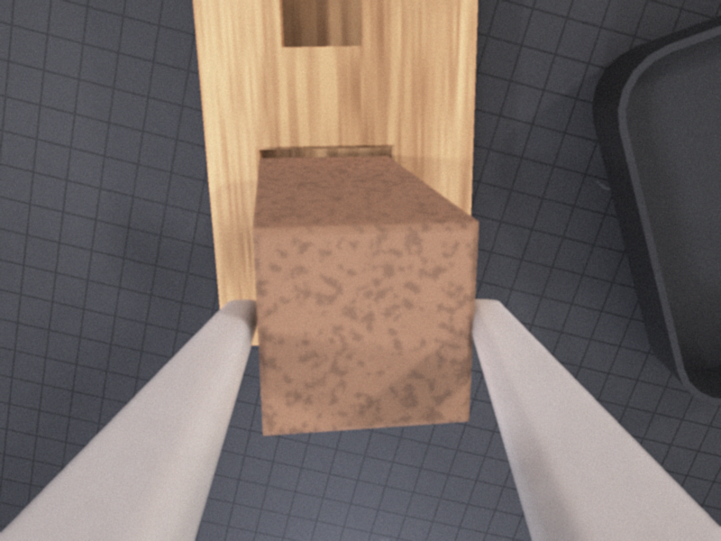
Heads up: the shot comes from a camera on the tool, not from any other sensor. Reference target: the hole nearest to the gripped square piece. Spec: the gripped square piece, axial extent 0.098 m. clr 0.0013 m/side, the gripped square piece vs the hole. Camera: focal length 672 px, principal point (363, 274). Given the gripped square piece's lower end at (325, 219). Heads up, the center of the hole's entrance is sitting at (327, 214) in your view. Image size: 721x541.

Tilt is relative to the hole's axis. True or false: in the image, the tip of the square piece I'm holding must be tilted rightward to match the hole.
True
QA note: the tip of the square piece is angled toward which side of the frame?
Left
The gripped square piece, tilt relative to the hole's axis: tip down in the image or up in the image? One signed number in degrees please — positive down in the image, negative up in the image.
1
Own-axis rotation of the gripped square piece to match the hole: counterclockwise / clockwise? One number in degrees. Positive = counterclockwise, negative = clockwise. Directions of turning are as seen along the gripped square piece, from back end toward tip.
1
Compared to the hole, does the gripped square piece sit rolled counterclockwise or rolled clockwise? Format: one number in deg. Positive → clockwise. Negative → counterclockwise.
1
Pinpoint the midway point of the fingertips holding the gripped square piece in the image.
(363, 310)
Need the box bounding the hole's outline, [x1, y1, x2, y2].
[258, 147, 392, 276]
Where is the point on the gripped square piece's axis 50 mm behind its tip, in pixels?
(341, 262)
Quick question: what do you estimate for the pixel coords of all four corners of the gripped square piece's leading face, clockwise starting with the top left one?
(263, 161), (383, 159), (382, 273), (268, 277)
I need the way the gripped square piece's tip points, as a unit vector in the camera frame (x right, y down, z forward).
[-0.13, -0.29, 0.95]
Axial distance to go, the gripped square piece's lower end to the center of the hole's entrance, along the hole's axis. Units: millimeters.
Unclear from nearly end-on: about 0 to 11 mm. A look from the side would settle it.
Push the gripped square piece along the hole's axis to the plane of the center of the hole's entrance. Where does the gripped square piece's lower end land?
(326, 215)
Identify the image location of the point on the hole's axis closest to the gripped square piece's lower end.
(326, 218)
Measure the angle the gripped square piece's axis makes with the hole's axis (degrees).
8°
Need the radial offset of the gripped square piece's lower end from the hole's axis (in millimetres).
0 mm
